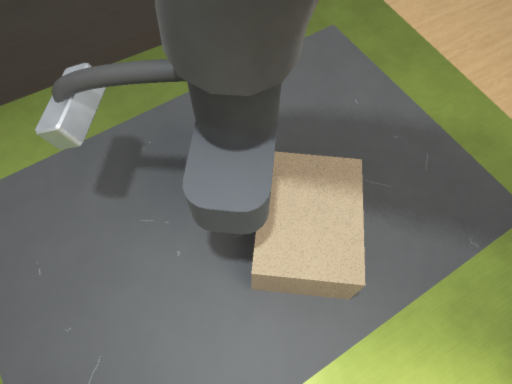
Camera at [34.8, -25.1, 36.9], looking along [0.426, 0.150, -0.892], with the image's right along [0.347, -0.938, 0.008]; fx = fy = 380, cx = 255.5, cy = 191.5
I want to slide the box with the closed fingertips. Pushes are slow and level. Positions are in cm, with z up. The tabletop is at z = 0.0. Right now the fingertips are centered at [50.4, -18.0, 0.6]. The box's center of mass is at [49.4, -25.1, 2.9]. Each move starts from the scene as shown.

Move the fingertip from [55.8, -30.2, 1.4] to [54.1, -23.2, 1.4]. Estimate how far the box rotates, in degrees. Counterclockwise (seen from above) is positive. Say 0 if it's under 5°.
36

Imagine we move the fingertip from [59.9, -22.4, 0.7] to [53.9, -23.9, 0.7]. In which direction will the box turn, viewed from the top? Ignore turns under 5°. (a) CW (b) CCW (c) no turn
c

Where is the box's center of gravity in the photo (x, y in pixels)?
[306, 224]

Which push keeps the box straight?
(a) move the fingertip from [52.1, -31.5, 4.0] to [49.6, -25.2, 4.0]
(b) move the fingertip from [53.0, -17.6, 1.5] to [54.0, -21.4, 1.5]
(a)

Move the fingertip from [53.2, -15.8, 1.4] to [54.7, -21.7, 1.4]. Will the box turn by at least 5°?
Yes.

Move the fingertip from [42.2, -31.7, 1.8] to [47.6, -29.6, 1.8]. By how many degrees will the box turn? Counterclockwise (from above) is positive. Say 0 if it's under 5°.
22

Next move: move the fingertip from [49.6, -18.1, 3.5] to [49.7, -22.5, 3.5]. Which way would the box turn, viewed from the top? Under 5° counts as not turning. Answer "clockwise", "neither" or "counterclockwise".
neither

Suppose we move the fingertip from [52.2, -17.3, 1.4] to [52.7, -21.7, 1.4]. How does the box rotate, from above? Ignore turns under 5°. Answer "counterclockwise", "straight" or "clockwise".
clockwise

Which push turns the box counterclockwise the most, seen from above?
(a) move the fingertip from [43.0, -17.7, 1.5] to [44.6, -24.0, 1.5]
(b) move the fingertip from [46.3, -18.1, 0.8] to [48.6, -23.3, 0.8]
(a)
